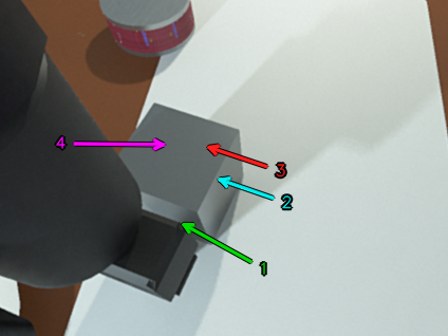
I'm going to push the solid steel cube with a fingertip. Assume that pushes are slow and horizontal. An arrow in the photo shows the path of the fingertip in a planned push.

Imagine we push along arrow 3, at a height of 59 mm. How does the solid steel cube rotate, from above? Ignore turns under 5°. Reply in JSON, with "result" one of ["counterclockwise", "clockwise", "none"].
{"result": "counterclockwise"}
